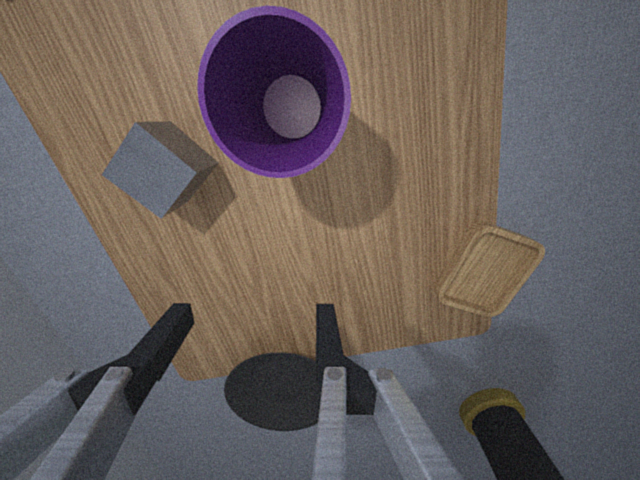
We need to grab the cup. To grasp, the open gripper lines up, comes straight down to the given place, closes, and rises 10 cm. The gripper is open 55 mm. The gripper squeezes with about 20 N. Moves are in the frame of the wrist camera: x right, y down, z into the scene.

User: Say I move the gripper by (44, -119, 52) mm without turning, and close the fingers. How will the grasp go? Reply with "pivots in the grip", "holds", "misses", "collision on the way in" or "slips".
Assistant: holds

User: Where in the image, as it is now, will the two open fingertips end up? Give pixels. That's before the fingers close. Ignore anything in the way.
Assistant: (299, 104) and (385, 105)

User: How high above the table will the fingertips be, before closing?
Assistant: 89 mm

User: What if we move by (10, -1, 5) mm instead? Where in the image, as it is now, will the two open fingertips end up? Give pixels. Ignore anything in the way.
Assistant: (219, 306) and (337, 307)

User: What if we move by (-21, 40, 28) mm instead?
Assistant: (178, 373) and (279, 373)

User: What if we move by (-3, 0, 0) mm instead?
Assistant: (185, 313) and (308, 313)

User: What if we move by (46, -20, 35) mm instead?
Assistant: (301, 261) and (397, 262)
